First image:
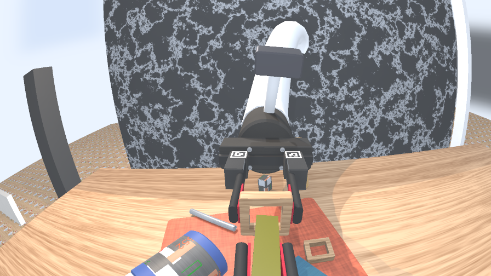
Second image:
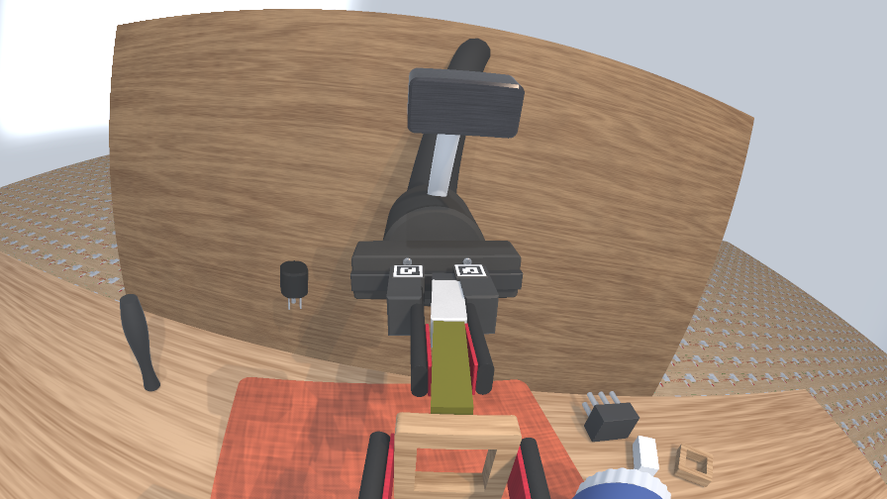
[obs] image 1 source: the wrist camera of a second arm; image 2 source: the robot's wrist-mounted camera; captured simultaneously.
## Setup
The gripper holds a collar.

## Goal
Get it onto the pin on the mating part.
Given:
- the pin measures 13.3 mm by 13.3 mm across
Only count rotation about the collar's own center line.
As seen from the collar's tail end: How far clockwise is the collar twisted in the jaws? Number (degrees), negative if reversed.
0
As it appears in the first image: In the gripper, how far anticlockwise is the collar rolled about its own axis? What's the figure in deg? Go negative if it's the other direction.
0
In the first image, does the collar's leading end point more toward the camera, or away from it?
Toward
